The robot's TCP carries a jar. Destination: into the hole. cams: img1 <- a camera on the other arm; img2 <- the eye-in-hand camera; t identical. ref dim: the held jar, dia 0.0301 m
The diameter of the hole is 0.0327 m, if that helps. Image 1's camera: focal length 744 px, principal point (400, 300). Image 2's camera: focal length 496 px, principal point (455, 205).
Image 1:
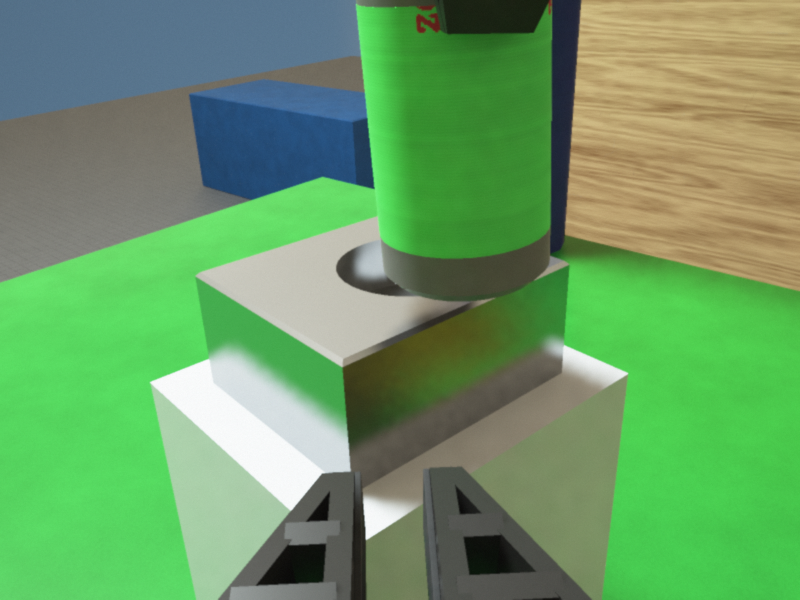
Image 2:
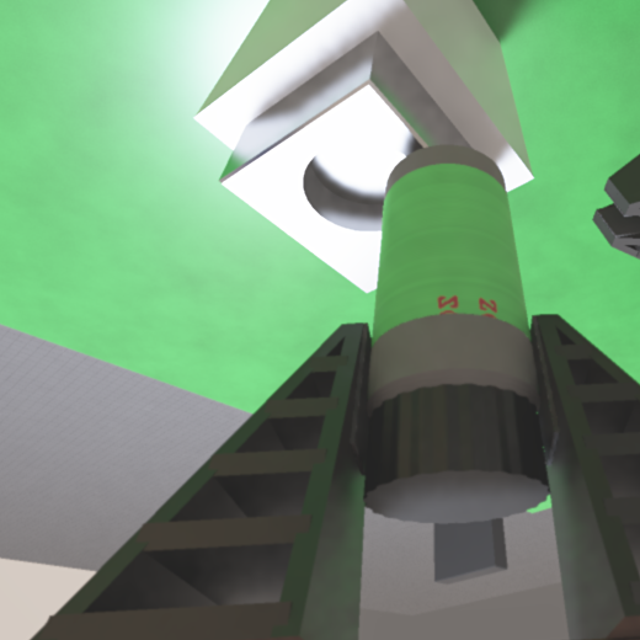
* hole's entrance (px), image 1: (412, 263)
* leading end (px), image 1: (466, 269)
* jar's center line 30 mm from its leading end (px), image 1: (458, 103)
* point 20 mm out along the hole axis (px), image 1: (410, 171)
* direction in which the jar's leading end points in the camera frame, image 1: [0.08, 0.89, 0.44]
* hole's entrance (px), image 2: (363, 190)
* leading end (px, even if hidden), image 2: (445, 186)
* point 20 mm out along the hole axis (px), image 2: (355, 244)
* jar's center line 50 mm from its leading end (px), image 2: (452, 374)
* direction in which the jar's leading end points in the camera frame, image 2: [-0.04, -0.71, 0.70]
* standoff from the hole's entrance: 7.5 mm
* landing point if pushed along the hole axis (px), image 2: (444, 168)
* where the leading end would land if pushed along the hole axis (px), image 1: (465, 306)

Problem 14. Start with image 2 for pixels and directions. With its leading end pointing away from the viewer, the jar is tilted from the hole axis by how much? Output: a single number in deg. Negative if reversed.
-2.8

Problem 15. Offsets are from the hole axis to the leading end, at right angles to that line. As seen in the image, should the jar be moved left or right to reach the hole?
Left

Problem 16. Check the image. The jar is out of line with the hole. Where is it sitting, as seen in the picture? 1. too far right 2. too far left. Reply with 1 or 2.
1

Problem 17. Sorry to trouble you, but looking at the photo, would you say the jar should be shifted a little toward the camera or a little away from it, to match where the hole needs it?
away

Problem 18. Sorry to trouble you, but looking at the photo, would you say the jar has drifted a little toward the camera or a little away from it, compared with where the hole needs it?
toward

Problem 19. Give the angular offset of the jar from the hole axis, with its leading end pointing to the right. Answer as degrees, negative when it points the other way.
-0.2
